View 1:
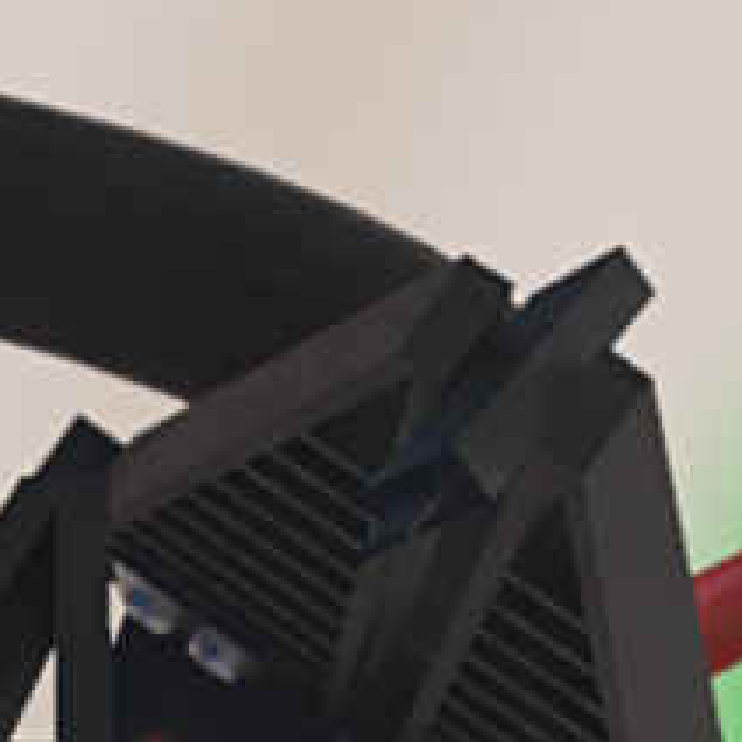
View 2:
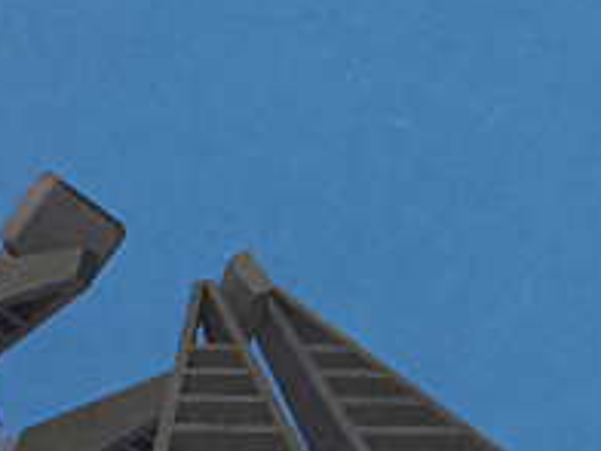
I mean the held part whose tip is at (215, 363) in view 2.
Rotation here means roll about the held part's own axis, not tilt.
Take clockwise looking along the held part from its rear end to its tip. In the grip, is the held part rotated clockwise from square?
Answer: No
